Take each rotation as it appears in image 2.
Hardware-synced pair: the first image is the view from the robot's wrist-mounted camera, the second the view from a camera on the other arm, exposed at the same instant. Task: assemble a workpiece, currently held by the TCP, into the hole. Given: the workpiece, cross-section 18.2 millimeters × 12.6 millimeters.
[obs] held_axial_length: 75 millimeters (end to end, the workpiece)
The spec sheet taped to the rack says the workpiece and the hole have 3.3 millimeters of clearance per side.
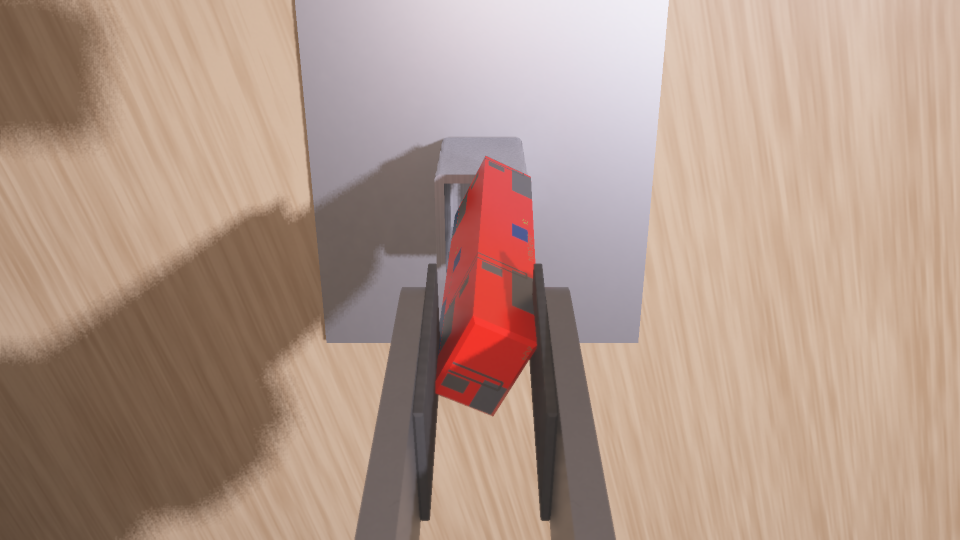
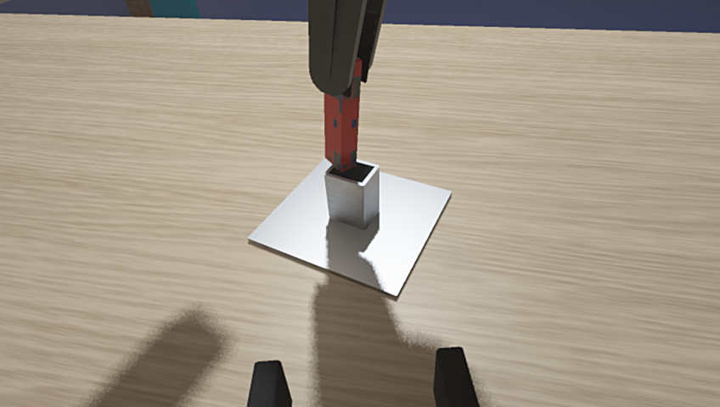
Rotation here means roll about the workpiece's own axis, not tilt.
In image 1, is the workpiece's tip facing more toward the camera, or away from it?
away

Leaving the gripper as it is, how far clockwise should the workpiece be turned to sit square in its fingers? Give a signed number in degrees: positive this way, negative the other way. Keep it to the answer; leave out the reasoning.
-26
